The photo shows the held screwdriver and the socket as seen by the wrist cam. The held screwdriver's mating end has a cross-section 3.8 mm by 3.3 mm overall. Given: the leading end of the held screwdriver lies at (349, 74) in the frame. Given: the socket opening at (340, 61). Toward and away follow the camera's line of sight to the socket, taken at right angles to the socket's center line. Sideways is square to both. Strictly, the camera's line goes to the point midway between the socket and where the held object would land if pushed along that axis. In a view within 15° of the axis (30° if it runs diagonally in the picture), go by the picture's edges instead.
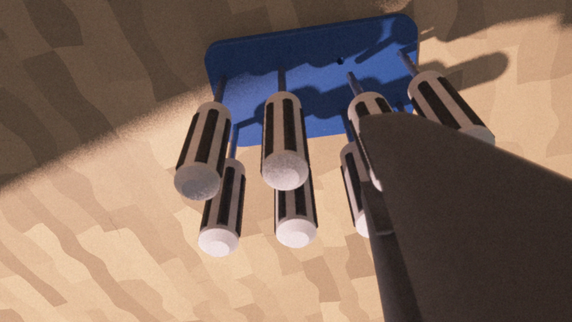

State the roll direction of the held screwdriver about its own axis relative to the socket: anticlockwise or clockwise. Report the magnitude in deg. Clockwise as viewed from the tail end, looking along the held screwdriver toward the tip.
Can't tell exactly from this view: somewhere between 26 degrees clockwise and 6 degrees anticlockwise. A closer look or another angle would help.

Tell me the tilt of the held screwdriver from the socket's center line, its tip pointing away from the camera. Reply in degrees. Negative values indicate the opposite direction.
6

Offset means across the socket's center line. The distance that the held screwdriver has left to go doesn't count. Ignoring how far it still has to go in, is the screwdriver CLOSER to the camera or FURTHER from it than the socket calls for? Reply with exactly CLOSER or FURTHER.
FURTHER

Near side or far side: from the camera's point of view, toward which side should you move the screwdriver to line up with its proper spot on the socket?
Near side
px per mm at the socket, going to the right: 2.2
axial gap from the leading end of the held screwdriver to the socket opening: 10.8 mm
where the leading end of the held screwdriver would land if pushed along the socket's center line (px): (346, 65)
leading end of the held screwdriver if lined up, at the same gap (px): (343, 70)
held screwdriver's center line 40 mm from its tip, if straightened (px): (367, 120)
